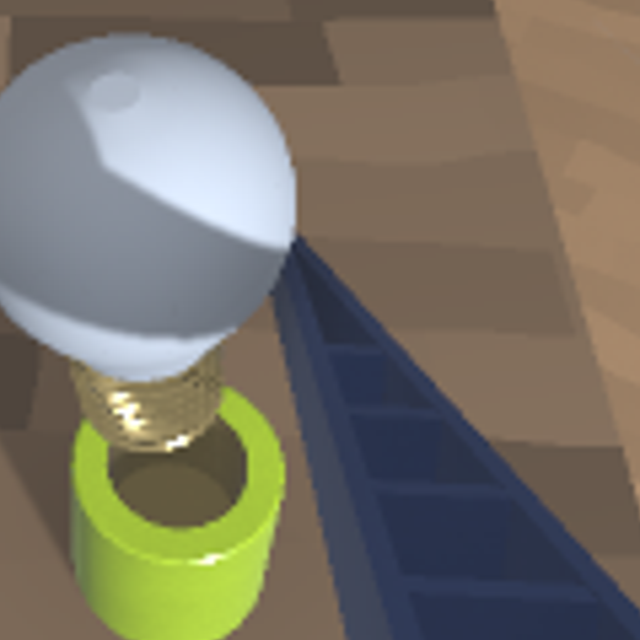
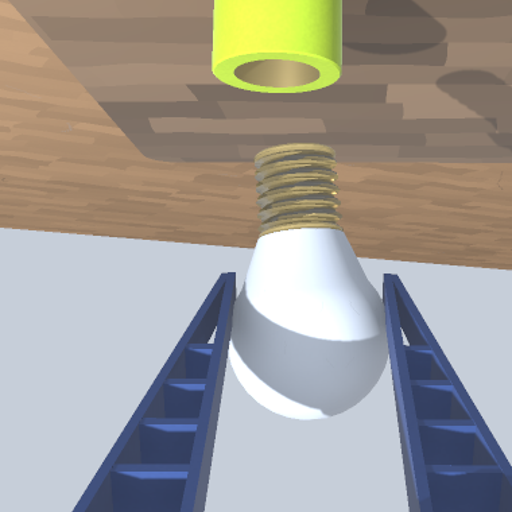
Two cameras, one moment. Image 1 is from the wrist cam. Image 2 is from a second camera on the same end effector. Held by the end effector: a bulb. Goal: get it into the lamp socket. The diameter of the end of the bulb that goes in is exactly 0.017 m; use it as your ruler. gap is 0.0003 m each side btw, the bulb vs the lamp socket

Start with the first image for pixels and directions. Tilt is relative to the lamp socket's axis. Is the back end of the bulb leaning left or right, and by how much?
Left, 5°
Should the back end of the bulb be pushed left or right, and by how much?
Right, 5°
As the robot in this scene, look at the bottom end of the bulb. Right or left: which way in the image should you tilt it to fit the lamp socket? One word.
left
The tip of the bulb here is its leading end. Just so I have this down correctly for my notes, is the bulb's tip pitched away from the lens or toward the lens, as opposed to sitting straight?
Away
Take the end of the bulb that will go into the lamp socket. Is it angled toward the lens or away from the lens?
Away from the lens
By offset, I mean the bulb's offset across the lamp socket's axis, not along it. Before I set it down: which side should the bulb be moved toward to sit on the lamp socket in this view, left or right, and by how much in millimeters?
Right, 3.8 millimeters
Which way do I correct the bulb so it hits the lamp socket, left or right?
right
